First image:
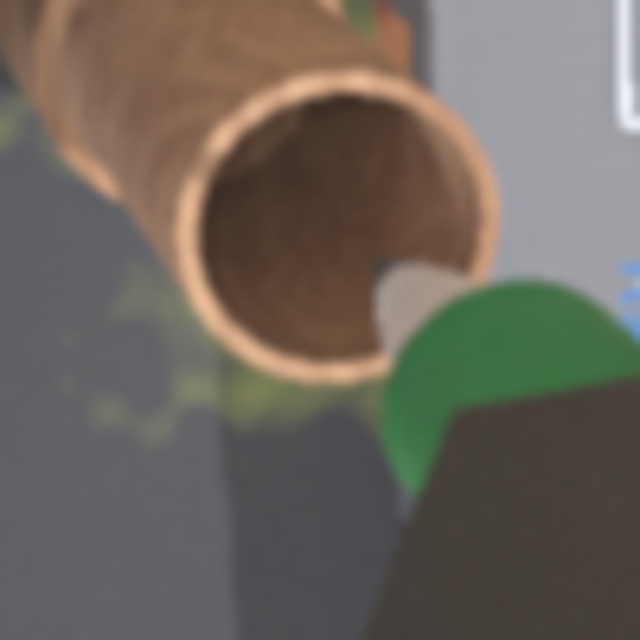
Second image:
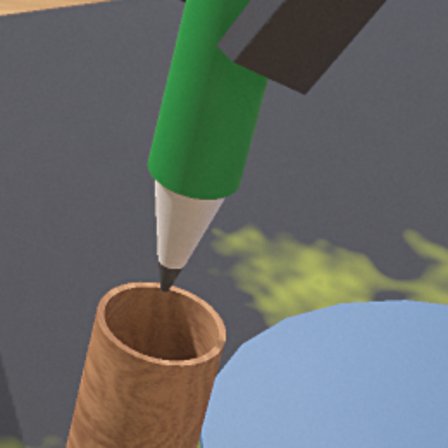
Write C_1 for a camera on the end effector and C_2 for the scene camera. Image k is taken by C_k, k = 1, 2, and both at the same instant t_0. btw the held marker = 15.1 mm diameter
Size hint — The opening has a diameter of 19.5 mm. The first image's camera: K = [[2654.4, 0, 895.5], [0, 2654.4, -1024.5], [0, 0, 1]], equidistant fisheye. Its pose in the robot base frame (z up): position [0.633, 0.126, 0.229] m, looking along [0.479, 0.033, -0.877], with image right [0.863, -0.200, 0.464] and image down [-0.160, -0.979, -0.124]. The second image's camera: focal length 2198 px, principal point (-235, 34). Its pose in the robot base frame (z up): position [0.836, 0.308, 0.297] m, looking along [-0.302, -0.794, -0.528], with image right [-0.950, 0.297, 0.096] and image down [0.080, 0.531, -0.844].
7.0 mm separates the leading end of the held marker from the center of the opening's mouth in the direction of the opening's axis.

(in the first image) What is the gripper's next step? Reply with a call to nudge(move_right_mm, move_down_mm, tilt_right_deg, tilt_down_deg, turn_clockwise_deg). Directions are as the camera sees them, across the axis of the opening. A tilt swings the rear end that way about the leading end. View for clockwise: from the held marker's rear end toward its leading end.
nudge(-0.7, -0.3, 0, 0, 0)
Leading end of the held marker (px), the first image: (383, 267)
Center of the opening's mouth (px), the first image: (340, 229)
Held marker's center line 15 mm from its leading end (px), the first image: (458, 347)
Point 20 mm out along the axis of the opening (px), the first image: (436, 332)
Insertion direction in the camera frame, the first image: [-0.46, 0.12, 0.88]
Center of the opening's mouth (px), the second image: (161, 322)
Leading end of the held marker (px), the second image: (164, 289)
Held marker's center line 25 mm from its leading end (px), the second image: (195, 168)
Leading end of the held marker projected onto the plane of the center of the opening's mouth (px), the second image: (156, 321)
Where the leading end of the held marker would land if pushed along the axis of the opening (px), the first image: (351, 233)
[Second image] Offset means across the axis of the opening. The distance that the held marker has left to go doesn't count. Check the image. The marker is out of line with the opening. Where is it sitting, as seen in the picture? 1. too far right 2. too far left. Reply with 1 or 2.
2
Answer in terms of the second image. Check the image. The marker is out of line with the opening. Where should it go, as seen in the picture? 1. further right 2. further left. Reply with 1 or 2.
1
